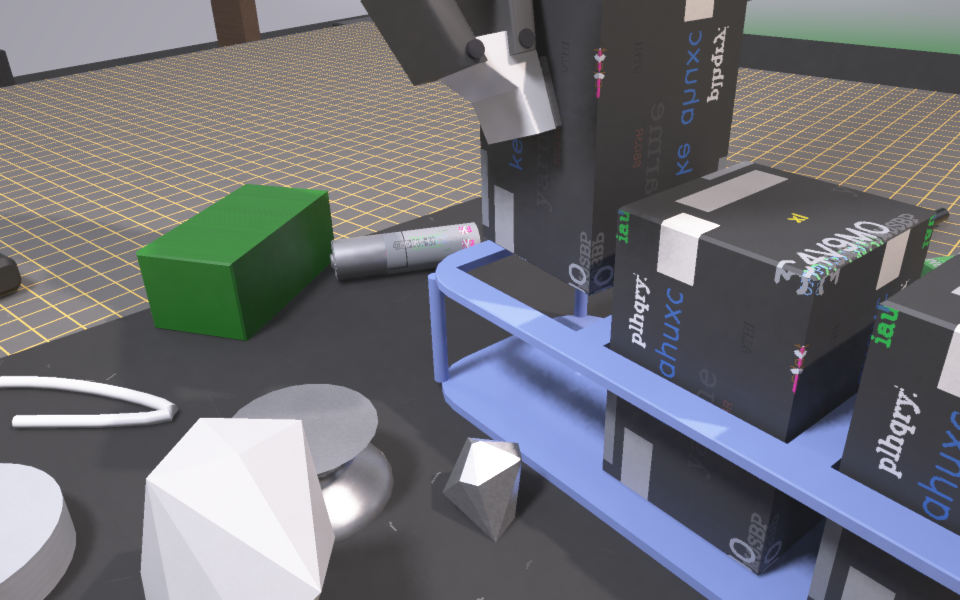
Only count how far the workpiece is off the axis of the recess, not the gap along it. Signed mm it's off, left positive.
-6.1 mm

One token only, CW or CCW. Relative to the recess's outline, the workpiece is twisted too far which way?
CW

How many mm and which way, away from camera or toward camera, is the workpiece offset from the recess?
4.8 mm away from the camera.
